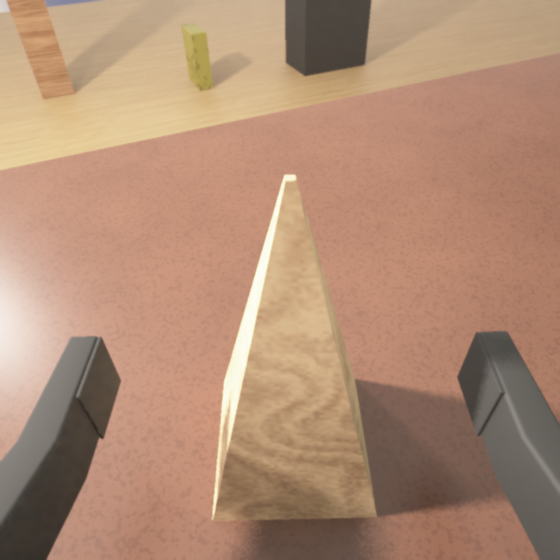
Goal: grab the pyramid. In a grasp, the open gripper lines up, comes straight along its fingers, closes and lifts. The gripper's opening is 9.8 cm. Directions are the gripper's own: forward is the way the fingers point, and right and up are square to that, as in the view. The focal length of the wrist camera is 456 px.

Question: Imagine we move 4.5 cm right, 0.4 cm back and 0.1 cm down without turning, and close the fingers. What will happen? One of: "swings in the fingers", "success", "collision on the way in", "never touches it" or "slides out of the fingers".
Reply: collision on the way in

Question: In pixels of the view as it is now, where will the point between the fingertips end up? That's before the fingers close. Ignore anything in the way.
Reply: [455, 371]

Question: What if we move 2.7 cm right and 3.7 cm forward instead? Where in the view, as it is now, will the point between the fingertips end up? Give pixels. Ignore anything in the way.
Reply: [367, 268]

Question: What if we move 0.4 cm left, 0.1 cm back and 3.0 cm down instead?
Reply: [275, 419]
